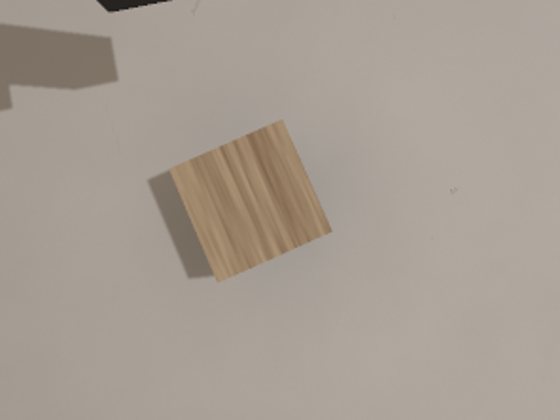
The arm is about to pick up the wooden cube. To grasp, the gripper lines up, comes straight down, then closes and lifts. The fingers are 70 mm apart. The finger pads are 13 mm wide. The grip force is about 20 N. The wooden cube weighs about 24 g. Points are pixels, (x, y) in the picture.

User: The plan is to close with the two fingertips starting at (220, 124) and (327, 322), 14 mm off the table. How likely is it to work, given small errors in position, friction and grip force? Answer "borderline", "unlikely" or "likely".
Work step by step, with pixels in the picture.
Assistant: Way in: clear.
The fingers overlap it by 20 mm from their tips.
Width at the pads: 34 mm
Once gripped, the pads press on it head-on.
Weight: about 24 g
Center of mass: (257, 202), 1 mm horizontally from the middle of where it's gripped
The pads can hold that.
Answer: likely
